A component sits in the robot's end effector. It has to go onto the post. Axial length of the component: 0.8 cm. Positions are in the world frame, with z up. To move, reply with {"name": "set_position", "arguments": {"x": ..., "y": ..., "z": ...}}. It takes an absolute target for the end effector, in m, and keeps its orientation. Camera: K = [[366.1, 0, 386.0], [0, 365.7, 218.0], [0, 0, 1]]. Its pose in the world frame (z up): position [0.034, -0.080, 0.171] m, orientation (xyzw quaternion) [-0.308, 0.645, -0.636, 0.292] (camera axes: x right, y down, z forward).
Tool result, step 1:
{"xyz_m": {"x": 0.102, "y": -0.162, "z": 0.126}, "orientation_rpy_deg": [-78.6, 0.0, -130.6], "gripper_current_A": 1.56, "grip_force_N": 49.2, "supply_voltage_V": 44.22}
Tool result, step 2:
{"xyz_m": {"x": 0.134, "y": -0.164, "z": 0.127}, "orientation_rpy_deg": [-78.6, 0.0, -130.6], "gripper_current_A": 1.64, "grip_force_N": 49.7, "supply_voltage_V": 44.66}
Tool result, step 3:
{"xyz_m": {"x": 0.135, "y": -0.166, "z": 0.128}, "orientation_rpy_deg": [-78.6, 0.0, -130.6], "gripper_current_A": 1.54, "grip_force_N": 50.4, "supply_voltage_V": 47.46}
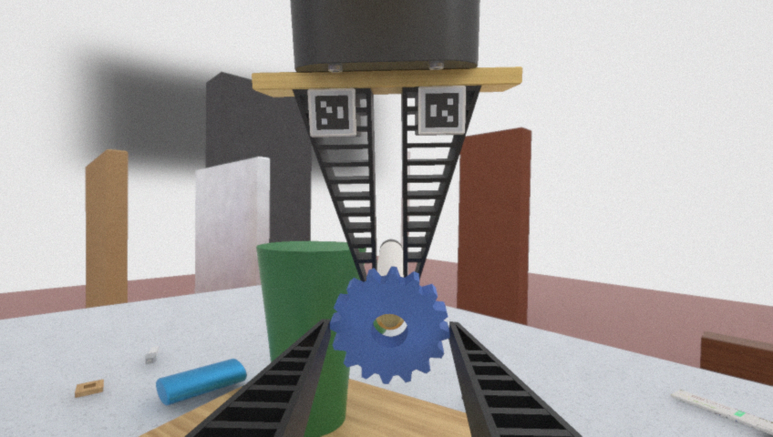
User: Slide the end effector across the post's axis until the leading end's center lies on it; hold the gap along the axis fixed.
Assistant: {"name": "set_position", "arguments": {"x": 0.135, "y": -0.166, "z": 0.128}}

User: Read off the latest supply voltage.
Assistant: 47.46 V

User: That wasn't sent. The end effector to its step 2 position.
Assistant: {"name": "set_position", "arguments": {"x": 0.134, "y": -0.164, "z": 0.127}}

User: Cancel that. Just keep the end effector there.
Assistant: {"name": "set_position", "arguments": {"x": 0.135, "y": -0.166, "z": 0.128}}
